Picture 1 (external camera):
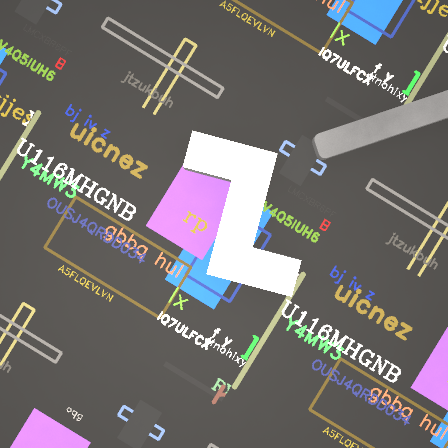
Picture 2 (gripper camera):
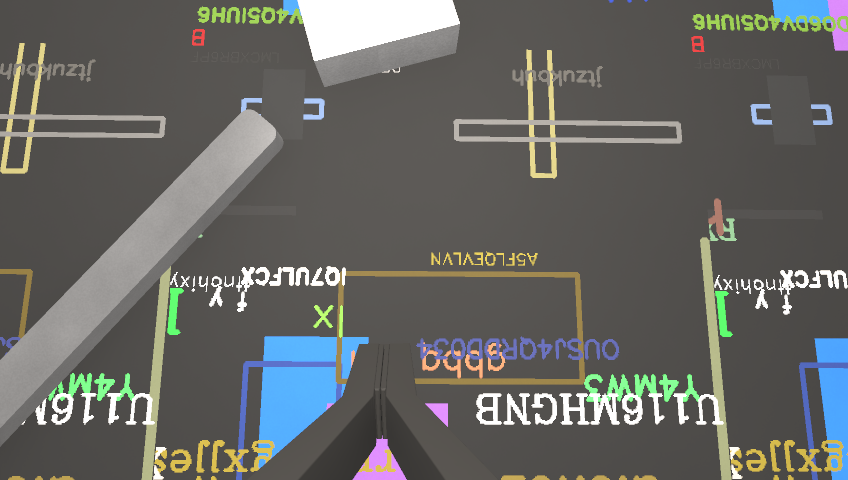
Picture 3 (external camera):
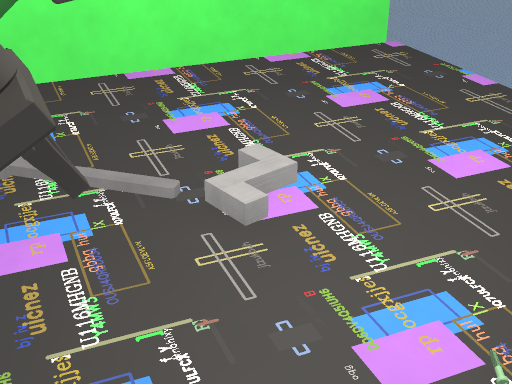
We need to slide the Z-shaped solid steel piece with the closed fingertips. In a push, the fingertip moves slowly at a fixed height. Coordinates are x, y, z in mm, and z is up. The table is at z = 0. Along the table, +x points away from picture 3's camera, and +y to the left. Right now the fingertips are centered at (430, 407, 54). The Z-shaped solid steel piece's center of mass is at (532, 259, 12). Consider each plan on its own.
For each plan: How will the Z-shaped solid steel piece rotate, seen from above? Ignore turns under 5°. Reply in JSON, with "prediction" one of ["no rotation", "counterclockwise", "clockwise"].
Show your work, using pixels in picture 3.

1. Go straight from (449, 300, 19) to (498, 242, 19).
Center of mass: (252, 181)
Path: (206, 214) to (269, 190)
Looking along the push, its line passes 37 mm right of the center of mass.
Pushing on the right turns it counterclockwise.
Answer: {"prediction": "counterclockwise"}

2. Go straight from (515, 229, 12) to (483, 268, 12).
Center of mass: (252, 181)
Path: (281, 188) to (242, 203)
Looking along the push, its line passes 32 mm left of the center of mass.
Pushing on the left turns it clockwise.
Answer: {"prediction": "clockwise"}

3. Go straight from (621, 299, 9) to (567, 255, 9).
Center of mass: (252, 181)
Path: (217, 149) to (256, 169)
Looking along the push, its line passes 25 mm left of the center of mass.
Pushing on the left turns it clockwise.
Answer: {"prediction": "clockwise"}

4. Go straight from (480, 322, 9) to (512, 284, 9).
Center of mass: (252, 181)
Path: (186, 207) to (227, 191)
Looking along the push, its line passes 1 mm left of the center of mass.
That leaves almost no lever to turn it.
Answer: {"prediction": "no rotation"}

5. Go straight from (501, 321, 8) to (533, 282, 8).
Center of mass: (252, 181)
Path: (189, 198) to (229, 184)
Looking along the push, its line passes 16 mm left of the center of mass.
Pushing on the left turns it clockwise.
Answer: {"prediction": "clockwise"}
